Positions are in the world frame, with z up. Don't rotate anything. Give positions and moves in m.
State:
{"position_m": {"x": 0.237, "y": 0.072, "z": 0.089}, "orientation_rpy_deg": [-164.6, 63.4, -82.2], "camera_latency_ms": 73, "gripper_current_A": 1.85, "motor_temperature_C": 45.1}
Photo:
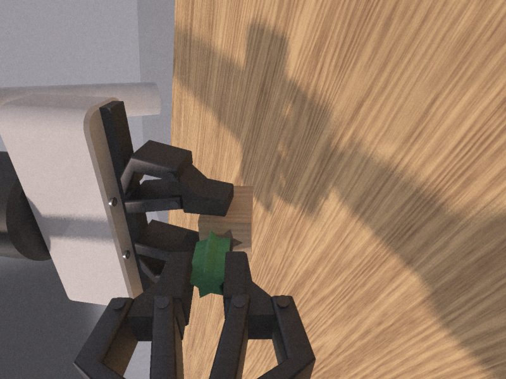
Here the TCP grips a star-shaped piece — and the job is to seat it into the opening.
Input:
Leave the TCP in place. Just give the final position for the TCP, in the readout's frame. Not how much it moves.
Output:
{"x": 0.237, "y": 0.072, "z": 0.089}
